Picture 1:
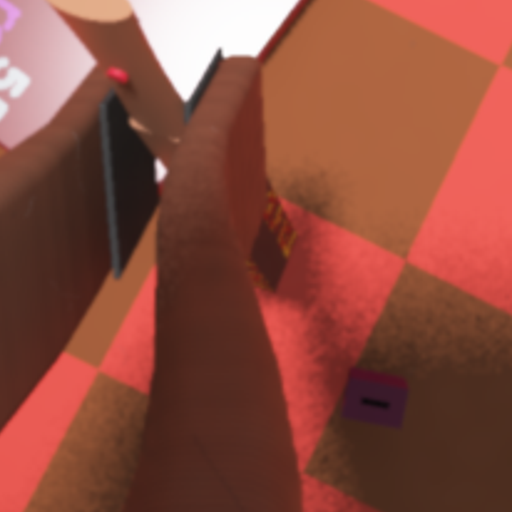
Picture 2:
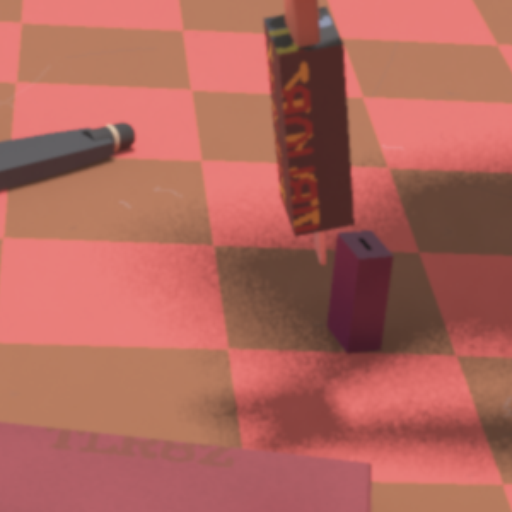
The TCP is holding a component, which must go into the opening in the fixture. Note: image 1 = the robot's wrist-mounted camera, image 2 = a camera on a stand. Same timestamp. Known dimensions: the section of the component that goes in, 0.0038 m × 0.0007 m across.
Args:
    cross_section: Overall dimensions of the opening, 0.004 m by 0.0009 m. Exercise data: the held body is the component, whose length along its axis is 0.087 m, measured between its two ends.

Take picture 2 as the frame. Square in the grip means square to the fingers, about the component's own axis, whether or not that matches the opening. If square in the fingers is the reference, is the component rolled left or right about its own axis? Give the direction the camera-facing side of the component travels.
Left

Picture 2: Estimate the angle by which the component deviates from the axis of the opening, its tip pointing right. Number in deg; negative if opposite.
8.2

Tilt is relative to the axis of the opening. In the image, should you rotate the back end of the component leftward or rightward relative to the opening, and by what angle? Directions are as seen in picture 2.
Rightward, 8.2°

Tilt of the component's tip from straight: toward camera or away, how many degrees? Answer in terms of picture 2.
Away, 13.2°

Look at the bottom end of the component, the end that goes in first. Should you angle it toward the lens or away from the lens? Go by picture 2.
toward

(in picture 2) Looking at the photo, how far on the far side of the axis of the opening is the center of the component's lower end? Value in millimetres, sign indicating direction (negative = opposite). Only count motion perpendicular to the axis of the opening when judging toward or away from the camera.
-23

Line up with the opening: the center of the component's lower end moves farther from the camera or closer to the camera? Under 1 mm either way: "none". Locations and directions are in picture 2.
Farther

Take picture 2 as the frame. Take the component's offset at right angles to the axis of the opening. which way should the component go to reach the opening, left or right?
right

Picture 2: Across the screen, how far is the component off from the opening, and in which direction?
6 mm to the left
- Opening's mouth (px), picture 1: (375, 403)
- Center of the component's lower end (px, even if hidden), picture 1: (263, 267)
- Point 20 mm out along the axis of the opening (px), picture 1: (377, 423)
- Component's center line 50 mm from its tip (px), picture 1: (187, 151)
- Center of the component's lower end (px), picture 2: (320, 256)
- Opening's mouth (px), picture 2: (365, 244)
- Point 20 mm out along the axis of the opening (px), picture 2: (381, 114)
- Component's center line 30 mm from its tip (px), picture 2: (305, 60)
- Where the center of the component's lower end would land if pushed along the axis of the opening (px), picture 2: (314, 315)
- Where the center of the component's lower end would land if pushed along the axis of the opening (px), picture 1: (268, 265)

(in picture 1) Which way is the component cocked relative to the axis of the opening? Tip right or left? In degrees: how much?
Right, 5.6°

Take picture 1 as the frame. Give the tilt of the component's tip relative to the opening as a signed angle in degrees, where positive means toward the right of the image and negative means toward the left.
+5.6°

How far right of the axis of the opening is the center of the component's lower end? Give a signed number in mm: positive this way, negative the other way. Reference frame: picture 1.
-15

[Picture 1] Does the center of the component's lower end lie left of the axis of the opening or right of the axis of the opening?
Left

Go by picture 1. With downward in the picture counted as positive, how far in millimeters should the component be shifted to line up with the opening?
+19 mm

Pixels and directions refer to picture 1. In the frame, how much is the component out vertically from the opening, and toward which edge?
19 mm, toward the top edge
